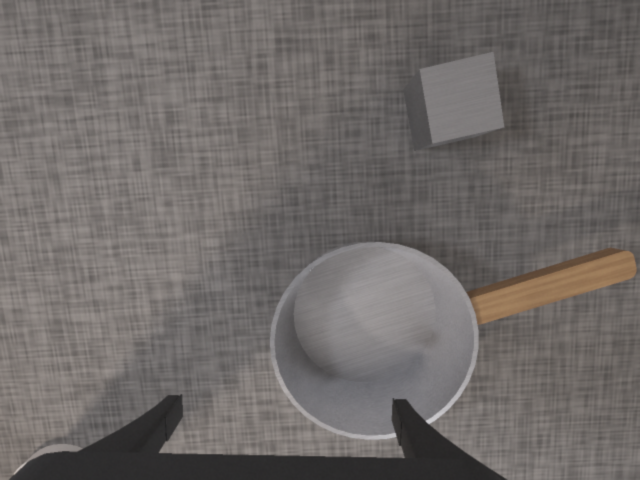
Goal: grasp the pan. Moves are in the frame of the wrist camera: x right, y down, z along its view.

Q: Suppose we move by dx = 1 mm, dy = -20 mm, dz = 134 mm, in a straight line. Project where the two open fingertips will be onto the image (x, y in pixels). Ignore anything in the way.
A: (251, 299) and (358, 301)

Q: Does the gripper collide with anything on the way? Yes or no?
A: No

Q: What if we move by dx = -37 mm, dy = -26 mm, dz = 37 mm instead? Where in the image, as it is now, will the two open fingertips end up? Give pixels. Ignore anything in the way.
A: (138, 318) and (303, 321)

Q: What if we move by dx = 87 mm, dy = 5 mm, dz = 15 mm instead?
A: (393, 401) and (583, 404)

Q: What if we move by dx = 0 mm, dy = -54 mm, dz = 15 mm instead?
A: (195, 266) and (385, 269)

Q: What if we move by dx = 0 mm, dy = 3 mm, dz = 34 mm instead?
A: (209, 379) and (378, 382)

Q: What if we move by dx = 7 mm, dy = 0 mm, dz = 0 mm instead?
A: (201, 405) and (410, 409)

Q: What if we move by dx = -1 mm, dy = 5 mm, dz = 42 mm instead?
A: (213, 377) and (374, 379)

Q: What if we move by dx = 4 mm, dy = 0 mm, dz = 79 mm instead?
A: (238, 345) and (372, 348)
